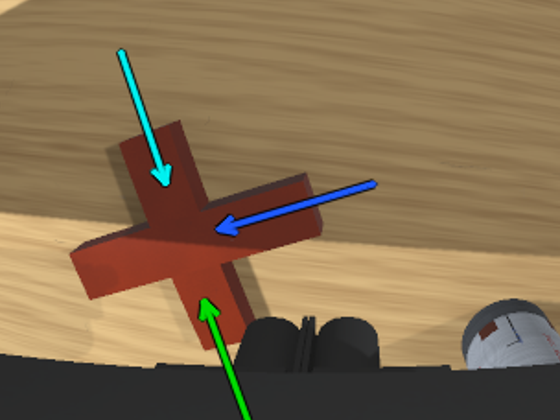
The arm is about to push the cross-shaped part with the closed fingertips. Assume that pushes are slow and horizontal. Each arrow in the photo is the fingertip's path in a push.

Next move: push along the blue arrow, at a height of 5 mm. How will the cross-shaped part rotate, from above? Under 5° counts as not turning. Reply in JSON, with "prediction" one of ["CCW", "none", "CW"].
{"prediction": "none"}
